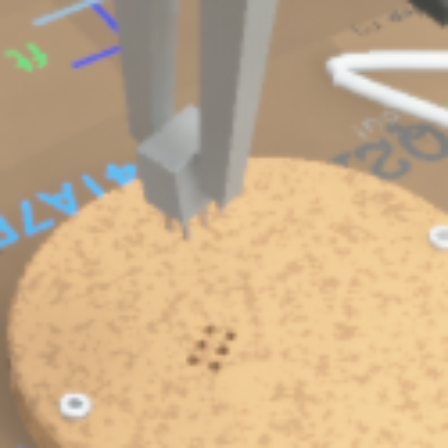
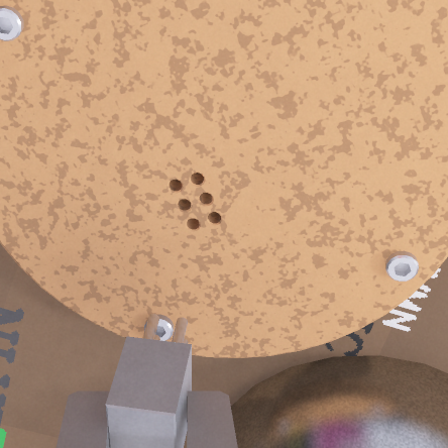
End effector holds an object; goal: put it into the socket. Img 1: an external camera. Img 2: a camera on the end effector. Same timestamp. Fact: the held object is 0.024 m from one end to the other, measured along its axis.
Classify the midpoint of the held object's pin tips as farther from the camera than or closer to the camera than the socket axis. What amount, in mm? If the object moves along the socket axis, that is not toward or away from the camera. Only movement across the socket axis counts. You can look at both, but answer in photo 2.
farther, 5 mm
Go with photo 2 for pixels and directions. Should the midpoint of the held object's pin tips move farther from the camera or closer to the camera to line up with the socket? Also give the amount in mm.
closer, 5 mm
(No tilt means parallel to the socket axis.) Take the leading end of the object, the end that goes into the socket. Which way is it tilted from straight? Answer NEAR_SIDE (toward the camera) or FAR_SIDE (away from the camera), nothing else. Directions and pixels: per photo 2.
NEAR_SIDE
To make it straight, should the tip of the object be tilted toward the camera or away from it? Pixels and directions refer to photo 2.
The tip should be tilted 8° away from the camera.
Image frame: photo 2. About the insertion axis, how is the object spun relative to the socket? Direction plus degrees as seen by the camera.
CW 23°
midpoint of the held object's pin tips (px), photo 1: [195, 218]
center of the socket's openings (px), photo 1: [211, 346]
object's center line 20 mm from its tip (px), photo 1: [184, 150]
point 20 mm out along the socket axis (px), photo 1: [211, 280]
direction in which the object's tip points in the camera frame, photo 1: [0.09, 0.60, 0.79]
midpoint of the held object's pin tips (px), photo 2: [168, 339]
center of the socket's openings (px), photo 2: [194, 202]
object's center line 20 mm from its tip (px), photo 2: [146, 426]
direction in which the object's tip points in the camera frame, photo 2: [0.18, -0.59, 0.78]
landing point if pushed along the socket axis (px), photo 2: [195, 223]
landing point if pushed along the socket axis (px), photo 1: [195, 359]
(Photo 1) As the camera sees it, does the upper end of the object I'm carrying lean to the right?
No
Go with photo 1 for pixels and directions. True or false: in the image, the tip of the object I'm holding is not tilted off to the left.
True
